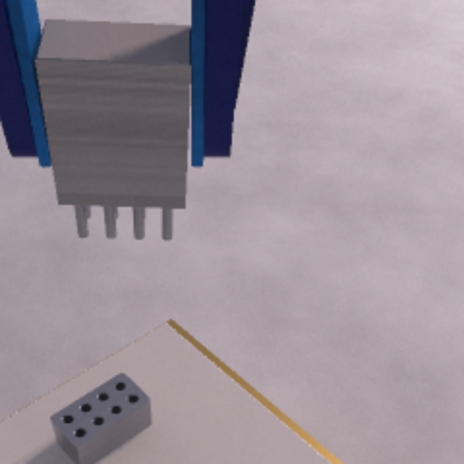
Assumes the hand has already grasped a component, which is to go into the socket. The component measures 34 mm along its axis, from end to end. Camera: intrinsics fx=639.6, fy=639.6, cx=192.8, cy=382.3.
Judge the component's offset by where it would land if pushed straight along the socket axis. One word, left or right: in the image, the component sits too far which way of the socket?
right
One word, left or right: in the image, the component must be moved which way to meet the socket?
left
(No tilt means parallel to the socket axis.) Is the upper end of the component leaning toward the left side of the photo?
No
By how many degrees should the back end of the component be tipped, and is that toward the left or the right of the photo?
2°, toward the left.
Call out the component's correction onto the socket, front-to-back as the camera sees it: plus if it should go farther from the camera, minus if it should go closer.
-4.2 mm
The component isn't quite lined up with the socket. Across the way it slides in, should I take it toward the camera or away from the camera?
toward
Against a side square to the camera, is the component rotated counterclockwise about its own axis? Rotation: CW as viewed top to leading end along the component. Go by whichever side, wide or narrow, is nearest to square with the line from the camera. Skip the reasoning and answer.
no
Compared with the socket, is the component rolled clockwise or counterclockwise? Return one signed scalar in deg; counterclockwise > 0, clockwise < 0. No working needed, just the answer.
-41
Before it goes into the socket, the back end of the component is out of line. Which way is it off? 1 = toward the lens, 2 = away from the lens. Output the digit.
1
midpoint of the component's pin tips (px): [126, 226]
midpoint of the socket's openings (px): [100, 408]
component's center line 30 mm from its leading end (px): [117, 68]
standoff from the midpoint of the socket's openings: 47.8 mm
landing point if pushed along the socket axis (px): [141, 388]
